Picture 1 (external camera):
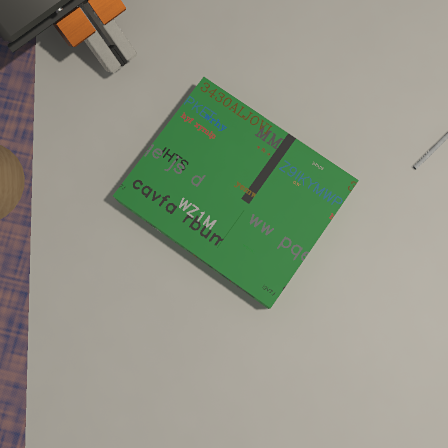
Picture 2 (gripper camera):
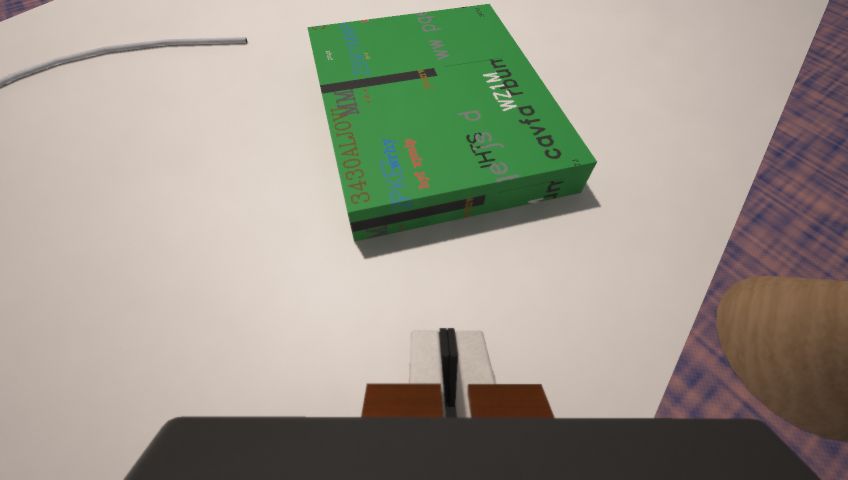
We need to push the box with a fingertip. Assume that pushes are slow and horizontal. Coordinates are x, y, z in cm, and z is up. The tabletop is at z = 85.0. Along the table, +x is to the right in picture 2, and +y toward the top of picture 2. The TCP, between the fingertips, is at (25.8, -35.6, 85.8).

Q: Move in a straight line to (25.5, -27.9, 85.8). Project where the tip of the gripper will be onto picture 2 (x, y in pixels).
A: (435, 181)

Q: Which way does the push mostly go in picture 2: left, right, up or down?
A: up

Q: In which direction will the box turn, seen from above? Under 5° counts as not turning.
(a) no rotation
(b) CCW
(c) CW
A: a

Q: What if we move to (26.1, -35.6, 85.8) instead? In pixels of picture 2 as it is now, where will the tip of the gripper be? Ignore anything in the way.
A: (454, 352)

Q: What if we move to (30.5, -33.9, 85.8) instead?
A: (573, 308)

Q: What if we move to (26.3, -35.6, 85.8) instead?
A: (461, 352)

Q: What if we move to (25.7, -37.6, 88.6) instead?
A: (452, 394)

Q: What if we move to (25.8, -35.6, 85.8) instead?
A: (445, 353)

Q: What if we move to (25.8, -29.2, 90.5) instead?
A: (449, 118)
